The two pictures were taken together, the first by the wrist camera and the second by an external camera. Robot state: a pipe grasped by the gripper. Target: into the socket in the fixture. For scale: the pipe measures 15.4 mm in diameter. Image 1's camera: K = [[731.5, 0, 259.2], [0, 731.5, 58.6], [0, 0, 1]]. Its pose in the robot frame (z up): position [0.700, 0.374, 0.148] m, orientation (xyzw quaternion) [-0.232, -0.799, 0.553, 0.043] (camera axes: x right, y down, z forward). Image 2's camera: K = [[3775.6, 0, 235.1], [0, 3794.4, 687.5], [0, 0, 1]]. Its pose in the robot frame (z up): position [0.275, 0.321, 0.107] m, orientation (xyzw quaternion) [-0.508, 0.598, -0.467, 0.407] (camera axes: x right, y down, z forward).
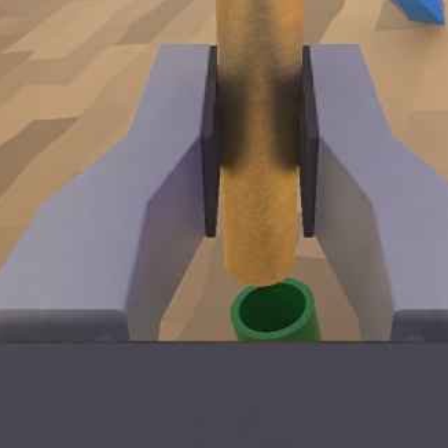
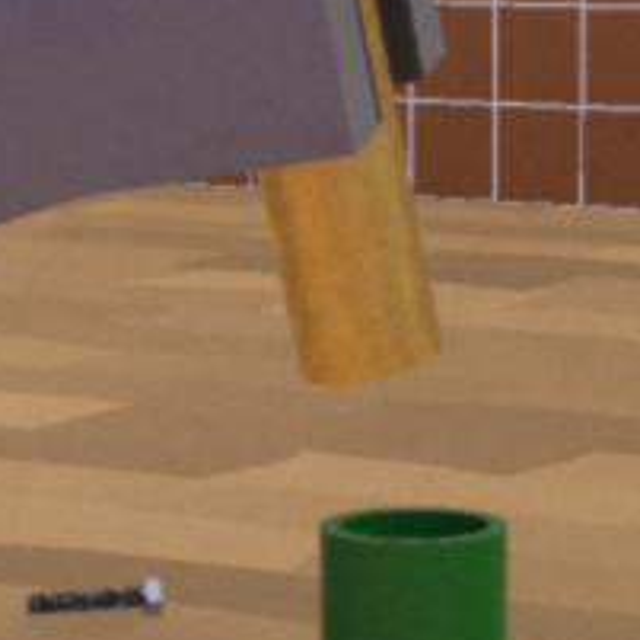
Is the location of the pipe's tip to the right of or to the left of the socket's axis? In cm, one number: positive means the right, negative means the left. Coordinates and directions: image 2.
-0.45

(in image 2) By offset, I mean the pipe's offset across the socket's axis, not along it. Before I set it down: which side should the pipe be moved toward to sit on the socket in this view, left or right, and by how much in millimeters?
Right, 4.5 millimeters

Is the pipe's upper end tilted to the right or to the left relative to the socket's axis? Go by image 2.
left

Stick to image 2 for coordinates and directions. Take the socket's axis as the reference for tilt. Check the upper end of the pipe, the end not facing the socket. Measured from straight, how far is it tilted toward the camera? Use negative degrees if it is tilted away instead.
8°

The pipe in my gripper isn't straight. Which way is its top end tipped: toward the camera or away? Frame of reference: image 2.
Toward the camera.
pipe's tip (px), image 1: (259, 258)
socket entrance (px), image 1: (272, 306)
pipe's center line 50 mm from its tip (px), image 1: (259, 64)
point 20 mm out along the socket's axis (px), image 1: (255, 237)
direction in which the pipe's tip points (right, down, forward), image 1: [0.00, 0.85, 0.52]
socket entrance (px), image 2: (413, 524)
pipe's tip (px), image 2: (371, 359)
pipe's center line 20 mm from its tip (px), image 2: (333, 176)
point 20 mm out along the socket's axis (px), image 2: (413, 336)
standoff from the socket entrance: 1.75 cm
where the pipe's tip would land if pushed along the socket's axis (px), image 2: (371, 523)
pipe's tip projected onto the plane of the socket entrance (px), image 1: (274, 320)
